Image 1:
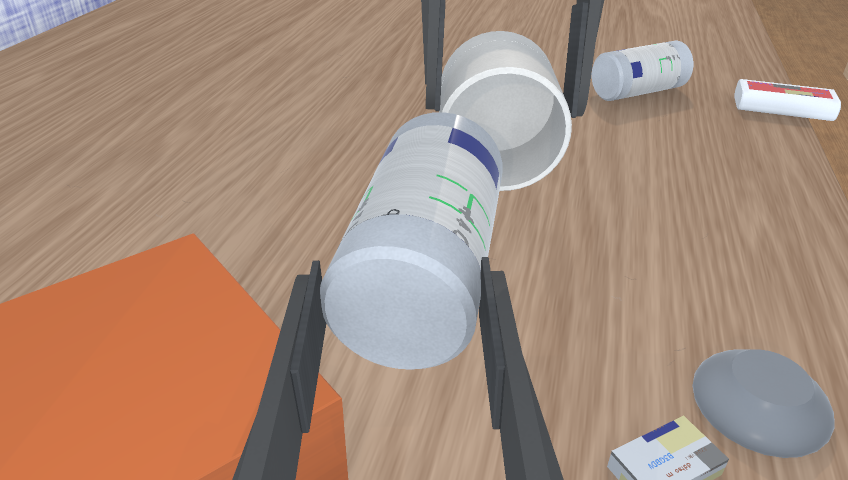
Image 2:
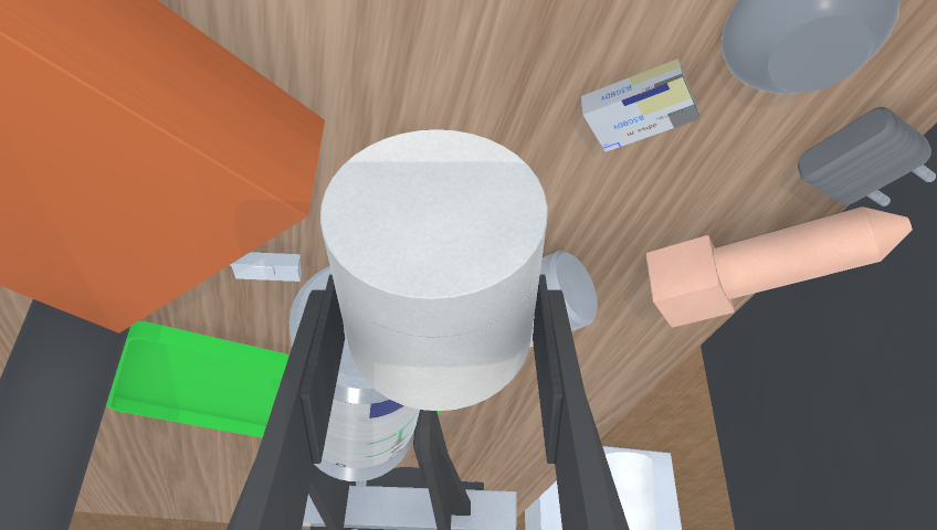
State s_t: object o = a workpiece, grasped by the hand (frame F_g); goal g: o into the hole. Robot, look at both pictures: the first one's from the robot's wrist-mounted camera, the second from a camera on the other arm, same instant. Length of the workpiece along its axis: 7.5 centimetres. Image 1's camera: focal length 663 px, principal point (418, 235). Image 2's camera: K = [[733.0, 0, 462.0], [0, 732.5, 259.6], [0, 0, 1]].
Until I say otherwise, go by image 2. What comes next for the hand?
Swing the workpiece's rear end 8 degrees right and 5 degrees towards the camera, pivoting on its leading end. Move the workpiece 17.6 mm right and 11.4 mm towards the camera. Then push it straight in.

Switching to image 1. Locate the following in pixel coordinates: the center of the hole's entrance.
(504, 132)

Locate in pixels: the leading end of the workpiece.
(444, 163)

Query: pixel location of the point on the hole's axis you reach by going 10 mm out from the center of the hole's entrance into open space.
(506, 145)

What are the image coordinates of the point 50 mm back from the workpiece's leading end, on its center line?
(415, 254)

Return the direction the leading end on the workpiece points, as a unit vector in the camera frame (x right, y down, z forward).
[0.19, -0.56, 0.80]

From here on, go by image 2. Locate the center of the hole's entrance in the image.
(439, 328)

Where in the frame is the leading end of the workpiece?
(365, 316)

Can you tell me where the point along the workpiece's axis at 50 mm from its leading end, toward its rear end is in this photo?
(359, 397)

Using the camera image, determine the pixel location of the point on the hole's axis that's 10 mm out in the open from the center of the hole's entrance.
(440, 350)

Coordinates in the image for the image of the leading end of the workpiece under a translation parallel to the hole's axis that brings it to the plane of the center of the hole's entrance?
(362, 298)

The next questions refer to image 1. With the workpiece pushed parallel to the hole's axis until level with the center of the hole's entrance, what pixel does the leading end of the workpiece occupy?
(444, 153)
